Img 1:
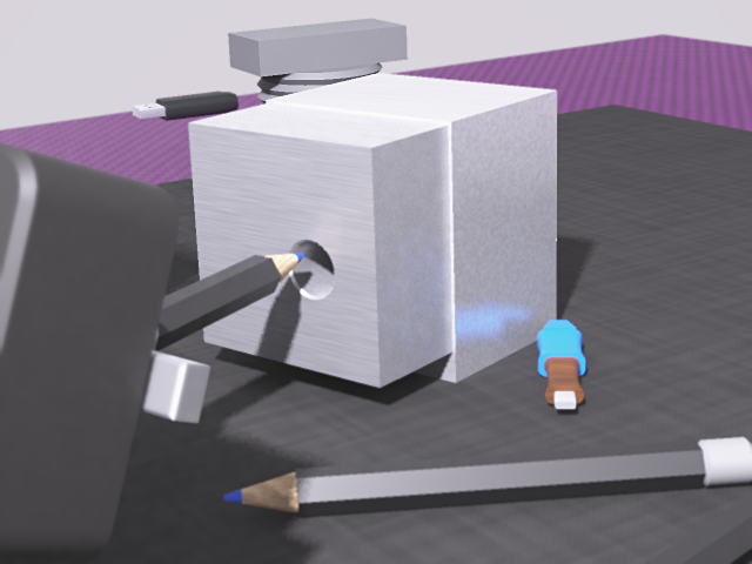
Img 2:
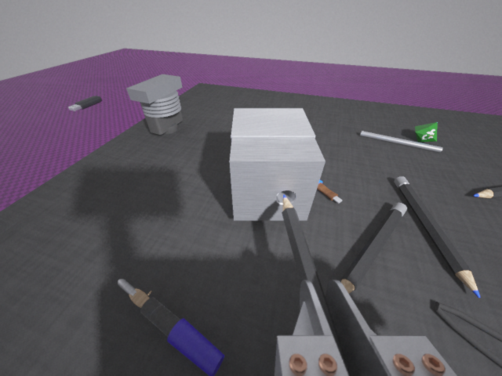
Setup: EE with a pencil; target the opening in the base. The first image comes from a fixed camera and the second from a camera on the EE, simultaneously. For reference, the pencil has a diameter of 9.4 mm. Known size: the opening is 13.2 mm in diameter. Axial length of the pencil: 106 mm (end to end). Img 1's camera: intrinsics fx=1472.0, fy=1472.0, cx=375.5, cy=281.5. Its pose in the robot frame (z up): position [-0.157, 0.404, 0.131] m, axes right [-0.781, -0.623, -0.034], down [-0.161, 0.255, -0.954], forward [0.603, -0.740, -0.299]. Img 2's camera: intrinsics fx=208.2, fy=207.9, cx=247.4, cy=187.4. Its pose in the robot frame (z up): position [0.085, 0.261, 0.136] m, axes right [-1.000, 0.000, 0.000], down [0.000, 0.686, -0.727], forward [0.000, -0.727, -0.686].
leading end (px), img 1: [302, 255]
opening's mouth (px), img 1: [311, 269]
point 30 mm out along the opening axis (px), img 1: [219, 304]
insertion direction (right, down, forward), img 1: [0.62, -0.25, 0.74]
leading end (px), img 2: [283, 195]
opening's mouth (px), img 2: [286, 197]
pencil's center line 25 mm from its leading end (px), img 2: [293, 225]
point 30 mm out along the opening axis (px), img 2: [292, 234]
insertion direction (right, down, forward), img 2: [0.00, -0.69, 0.73]
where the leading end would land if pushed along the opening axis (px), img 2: [283, 194]
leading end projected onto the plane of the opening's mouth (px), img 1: [303, 254]
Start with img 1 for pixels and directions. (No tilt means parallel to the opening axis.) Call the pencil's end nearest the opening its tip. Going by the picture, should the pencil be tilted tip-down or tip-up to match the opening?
tip-down
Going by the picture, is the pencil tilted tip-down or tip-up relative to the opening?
tip-up
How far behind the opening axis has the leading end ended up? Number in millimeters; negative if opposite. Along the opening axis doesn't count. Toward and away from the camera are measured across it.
0.5
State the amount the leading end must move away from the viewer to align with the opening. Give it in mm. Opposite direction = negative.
-0.5
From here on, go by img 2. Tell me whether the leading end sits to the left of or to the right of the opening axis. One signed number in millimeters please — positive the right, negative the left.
-1.2
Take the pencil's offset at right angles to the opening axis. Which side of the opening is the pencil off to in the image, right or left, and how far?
Left, 1.2 mm
